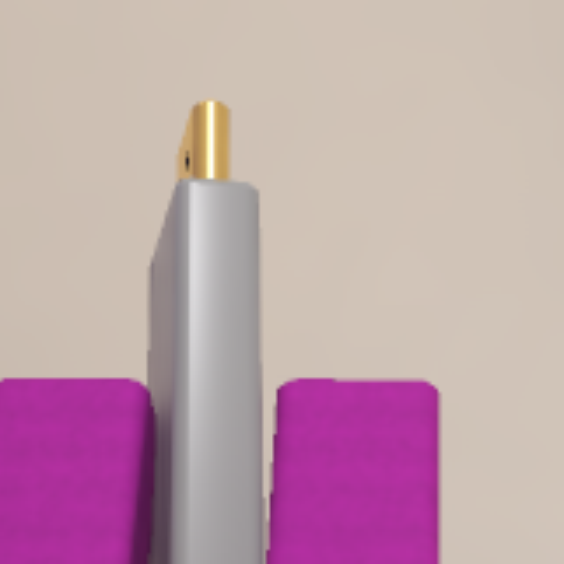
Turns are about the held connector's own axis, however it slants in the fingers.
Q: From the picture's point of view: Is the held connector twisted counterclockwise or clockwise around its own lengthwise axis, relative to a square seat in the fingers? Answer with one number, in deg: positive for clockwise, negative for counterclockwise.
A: 15
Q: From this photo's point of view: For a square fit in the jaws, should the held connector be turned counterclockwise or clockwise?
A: Counterclockwise
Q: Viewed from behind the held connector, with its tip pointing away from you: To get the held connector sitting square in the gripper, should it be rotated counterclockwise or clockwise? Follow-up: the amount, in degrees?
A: 15° counterclockwise
